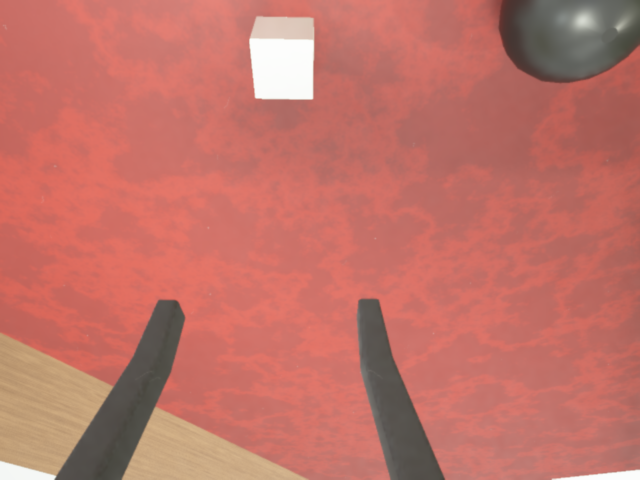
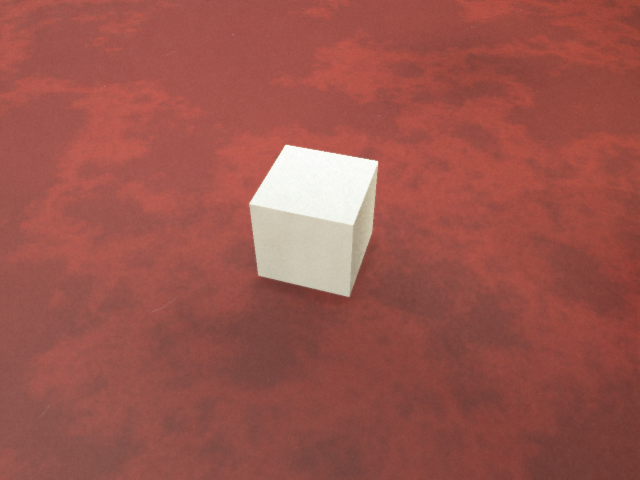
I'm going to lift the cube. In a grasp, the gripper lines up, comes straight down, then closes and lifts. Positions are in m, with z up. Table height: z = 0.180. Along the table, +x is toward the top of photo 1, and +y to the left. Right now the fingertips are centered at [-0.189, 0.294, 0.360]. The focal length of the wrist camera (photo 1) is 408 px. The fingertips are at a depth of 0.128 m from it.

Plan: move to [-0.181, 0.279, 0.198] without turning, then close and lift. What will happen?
A finger hits the cube on the way in.

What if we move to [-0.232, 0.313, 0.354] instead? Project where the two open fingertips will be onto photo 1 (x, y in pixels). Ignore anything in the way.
[164, 357] and [300, 356]

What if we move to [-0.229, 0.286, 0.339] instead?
[235, 320] and [365, 320]
